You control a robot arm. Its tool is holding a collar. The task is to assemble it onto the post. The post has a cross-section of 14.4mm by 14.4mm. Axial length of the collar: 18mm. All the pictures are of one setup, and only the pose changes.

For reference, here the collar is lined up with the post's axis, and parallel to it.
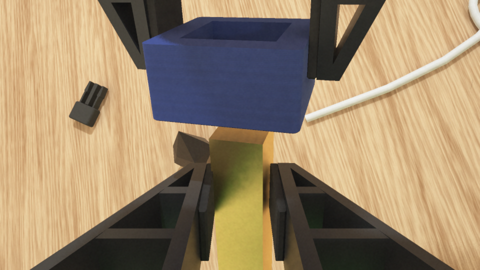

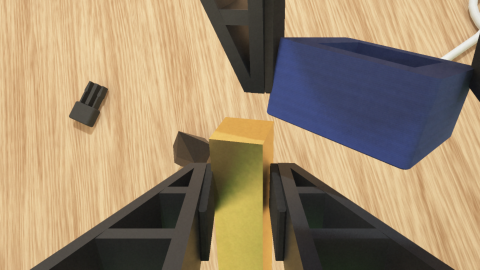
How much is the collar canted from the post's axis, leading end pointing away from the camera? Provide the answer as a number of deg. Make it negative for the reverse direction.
-6

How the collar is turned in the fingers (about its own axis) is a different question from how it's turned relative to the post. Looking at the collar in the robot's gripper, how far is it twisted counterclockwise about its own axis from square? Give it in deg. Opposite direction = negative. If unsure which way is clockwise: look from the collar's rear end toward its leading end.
-26

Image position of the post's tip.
(242, 129)

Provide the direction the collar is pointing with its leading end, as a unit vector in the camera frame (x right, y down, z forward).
[-0.15, 0.91, 0.38]

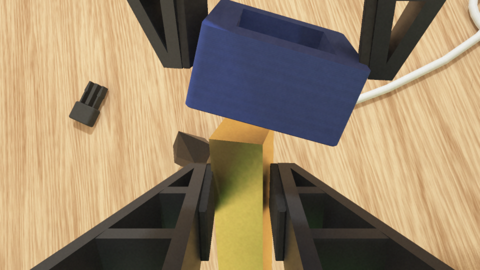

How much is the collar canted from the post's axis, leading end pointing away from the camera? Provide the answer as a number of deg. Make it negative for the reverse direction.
+2

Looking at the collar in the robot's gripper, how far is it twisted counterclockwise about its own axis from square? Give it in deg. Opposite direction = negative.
+12

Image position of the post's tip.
(242, 129)

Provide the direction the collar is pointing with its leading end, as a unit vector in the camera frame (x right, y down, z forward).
[-0.26, 0.84, 0.47]

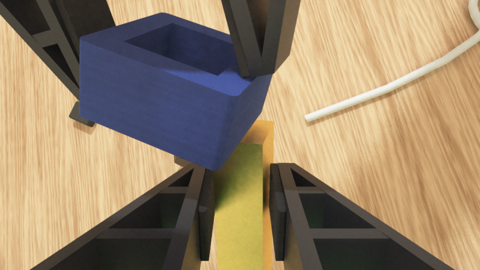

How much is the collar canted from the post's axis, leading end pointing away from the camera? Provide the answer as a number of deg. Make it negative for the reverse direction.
+6

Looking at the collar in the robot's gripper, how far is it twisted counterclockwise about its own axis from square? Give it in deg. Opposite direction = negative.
0

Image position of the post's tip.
(242, 129)

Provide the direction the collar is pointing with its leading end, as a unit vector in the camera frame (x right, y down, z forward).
[-0.23, 0.83, 0.52]

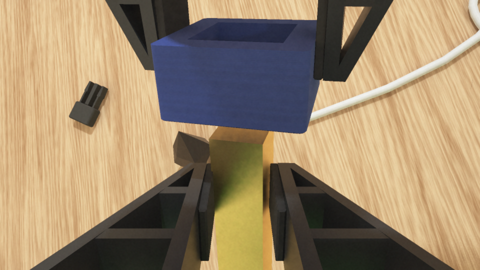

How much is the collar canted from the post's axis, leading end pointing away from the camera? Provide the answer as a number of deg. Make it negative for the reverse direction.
0

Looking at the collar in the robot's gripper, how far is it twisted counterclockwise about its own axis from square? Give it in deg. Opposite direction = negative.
0

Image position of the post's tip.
(242, 129)

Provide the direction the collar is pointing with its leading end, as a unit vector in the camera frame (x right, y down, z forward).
[0.03, 0.89, 0.45]

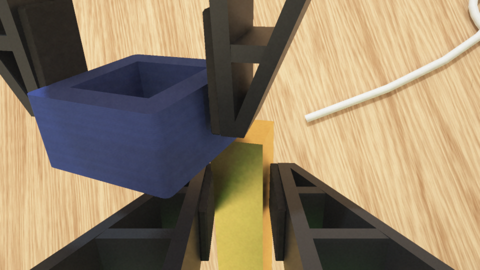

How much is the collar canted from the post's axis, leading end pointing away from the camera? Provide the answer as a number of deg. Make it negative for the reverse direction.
-1

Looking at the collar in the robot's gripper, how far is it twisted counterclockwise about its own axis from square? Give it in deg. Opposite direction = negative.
-11

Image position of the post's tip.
(242, 129)

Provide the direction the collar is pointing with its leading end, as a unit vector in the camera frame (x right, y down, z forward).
[0.06, 0.89, 0.44]

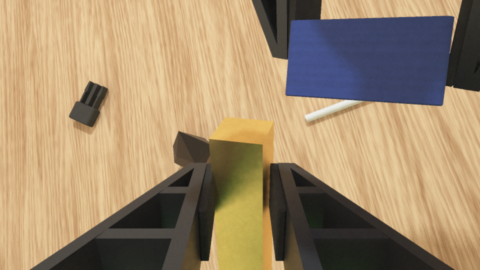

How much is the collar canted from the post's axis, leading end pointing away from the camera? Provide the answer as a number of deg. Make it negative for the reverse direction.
-20

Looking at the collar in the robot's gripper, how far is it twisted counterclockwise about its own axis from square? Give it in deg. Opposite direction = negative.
+9

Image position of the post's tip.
(242, 129)

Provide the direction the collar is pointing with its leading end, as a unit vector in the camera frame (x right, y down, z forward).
[-0.06, 0.99, 0.13]

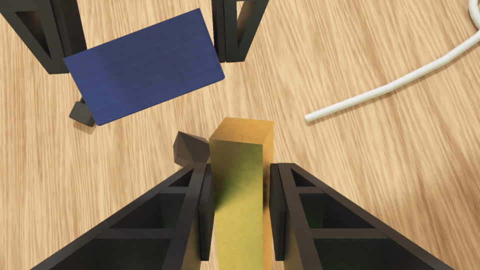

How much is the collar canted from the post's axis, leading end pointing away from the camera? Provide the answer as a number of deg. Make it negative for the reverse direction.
-9

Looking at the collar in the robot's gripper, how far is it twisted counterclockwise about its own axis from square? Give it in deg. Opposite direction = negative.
-1

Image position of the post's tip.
(242, 129)

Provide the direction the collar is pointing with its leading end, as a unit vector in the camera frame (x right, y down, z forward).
[0.33, 0.88, 0.33]
